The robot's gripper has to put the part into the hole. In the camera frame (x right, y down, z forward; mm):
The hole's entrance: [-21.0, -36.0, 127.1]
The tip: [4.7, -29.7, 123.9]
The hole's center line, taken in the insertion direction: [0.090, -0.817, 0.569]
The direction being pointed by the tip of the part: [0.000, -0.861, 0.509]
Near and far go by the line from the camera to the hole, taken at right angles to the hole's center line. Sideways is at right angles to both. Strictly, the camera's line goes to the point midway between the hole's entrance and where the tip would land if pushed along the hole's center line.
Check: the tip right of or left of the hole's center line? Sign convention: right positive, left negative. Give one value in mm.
25.9
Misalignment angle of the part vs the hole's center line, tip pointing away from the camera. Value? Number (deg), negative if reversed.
-3
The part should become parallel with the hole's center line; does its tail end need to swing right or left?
left
